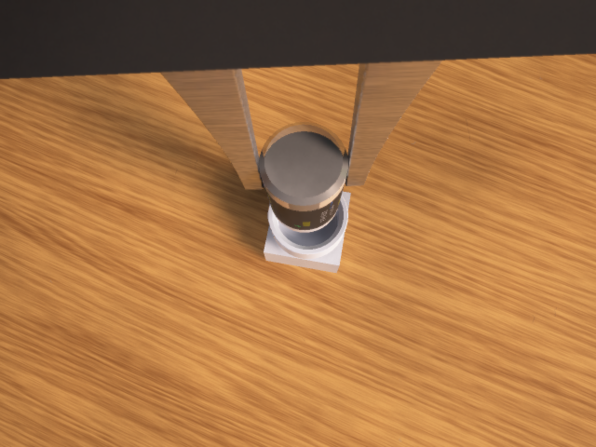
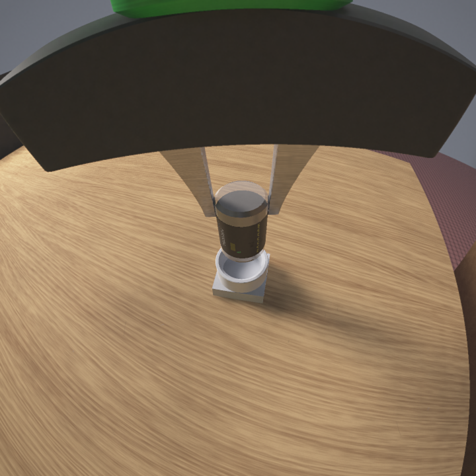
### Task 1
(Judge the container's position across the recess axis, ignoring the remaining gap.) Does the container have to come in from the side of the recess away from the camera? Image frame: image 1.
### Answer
Yes
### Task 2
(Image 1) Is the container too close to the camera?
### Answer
No.
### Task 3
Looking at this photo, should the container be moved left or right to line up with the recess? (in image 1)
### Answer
It should be moved right.
